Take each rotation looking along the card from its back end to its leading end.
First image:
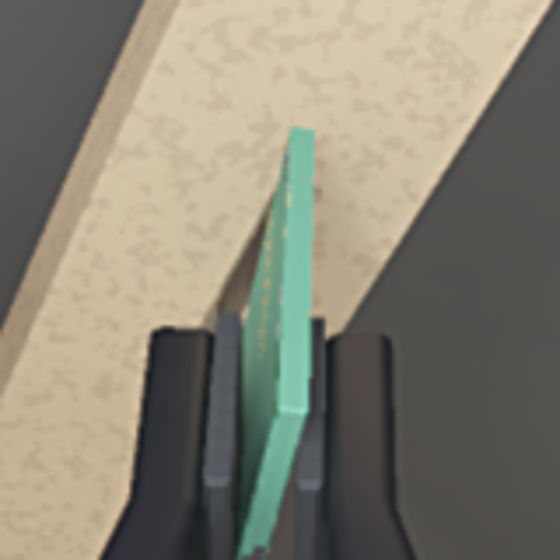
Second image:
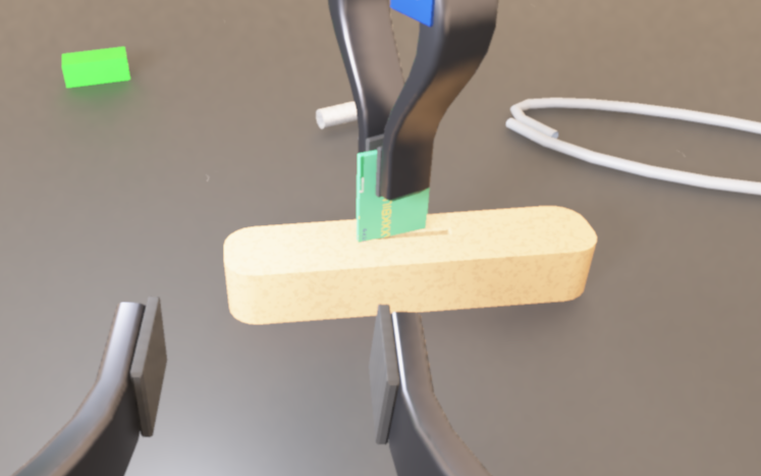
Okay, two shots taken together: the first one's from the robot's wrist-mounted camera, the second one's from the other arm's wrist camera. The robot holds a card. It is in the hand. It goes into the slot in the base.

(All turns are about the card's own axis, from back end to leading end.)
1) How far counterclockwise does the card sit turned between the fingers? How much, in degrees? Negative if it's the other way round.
-9
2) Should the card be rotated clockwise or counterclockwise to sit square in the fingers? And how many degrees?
counterclockwise, 9°
